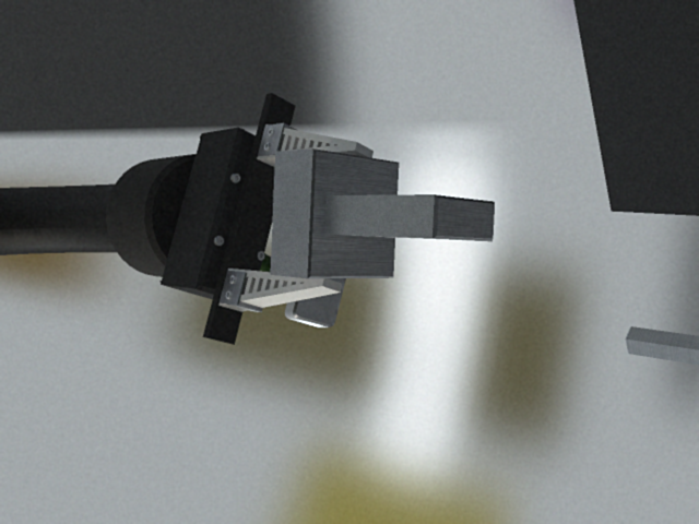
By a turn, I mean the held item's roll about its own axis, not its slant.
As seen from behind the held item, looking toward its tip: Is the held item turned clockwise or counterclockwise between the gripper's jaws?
clockwise
